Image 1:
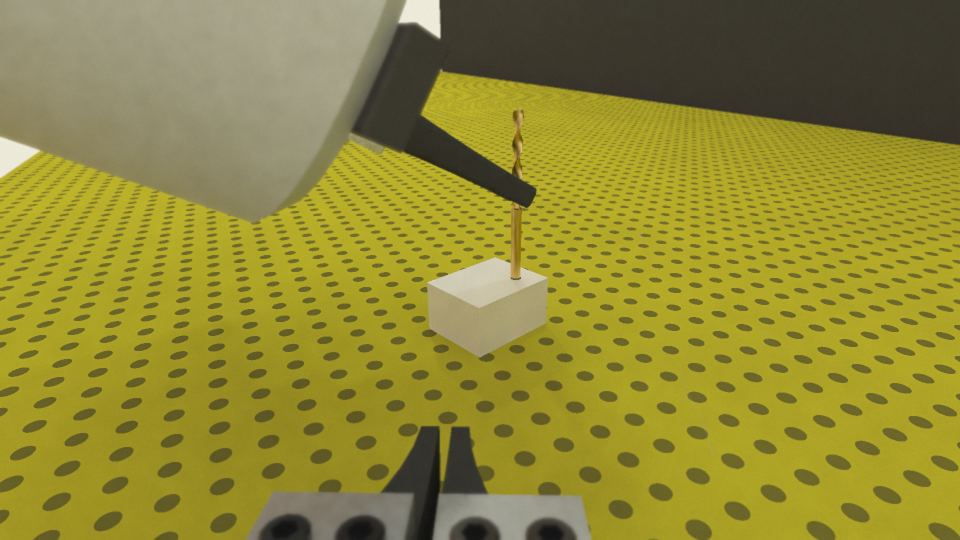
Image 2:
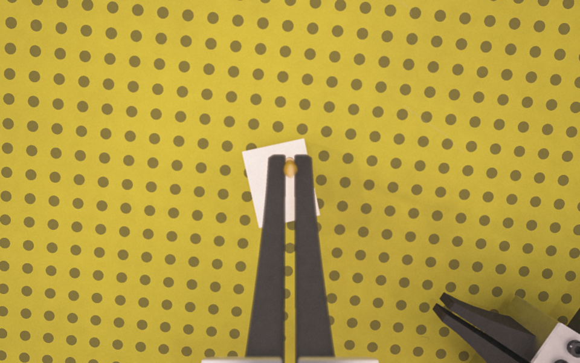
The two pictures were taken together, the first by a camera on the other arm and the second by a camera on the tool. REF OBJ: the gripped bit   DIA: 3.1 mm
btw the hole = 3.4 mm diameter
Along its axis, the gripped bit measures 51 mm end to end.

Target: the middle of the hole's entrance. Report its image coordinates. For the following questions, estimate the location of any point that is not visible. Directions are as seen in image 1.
(515,277)

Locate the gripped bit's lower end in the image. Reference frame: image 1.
(515,277)

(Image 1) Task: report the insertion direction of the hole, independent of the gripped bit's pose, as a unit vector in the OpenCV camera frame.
[0.01, 0.92, 0.40]

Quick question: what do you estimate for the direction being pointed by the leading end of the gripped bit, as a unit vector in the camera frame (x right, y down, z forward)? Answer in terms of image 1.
[0.01, 0.91, 0.41]

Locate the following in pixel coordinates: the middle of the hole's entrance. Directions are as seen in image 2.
(289,161)

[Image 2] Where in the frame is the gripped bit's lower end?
(289,161)

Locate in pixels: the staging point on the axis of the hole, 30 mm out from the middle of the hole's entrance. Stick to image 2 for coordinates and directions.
(289,165)

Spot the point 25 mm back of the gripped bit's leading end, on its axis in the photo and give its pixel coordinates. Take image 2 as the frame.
(289,165)

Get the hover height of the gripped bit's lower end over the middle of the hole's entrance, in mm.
0.2 mm

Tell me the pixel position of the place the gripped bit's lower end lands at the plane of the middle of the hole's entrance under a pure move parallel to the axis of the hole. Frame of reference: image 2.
(289,161)

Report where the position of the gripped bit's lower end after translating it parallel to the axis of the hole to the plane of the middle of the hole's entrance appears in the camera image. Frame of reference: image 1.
(515,277)

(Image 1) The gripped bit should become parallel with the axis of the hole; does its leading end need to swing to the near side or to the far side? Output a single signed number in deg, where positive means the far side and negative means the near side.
-1
